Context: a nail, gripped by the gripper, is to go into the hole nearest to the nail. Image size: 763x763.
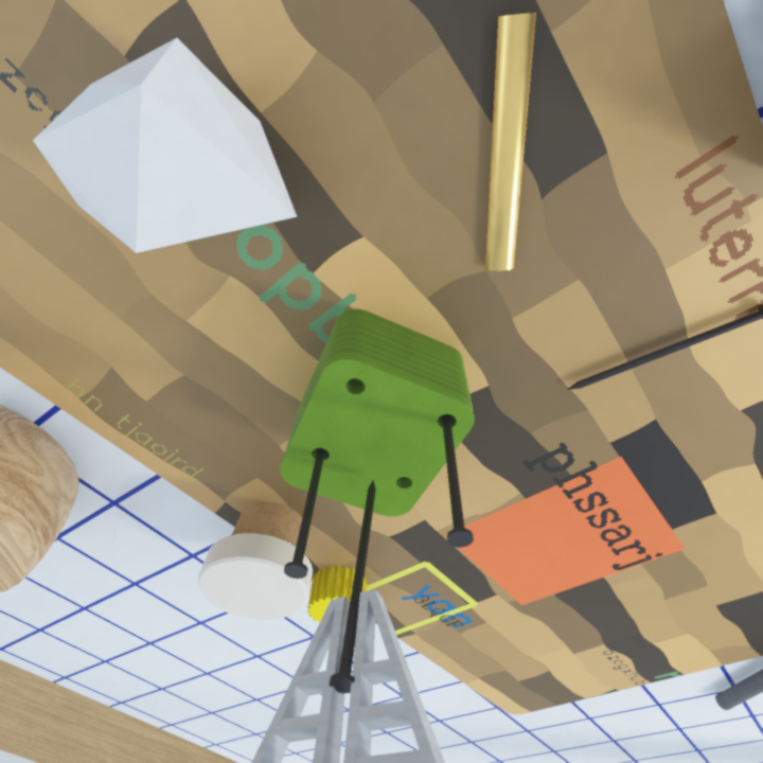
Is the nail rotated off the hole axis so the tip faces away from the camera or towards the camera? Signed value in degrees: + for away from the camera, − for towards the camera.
6
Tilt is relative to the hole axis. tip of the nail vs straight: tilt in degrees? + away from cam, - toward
+6°
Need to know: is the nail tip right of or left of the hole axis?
Left
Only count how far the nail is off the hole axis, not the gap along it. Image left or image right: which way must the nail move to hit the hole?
Image right
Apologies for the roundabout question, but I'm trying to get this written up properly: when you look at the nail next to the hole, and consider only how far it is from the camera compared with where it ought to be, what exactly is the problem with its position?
It's too close to the camera
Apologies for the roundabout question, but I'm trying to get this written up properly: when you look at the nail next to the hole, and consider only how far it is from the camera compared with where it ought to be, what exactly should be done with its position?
Move it farther from the camera
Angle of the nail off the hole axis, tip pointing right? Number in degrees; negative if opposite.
3
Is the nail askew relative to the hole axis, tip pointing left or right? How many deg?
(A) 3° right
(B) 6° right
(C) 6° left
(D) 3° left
A
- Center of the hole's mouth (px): (403, 483)
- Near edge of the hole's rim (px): (404, 477)
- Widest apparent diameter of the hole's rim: 17 px
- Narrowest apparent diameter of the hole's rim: 12 px
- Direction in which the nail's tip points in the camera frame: [0.08, -0.49, 0.87]
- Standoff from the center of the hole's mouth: 2.5 mm
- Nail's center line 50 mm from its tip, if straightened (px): (361, 634)
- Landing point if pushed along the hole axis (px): (373, 474)
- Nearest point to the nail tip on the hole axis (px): (403, 488)
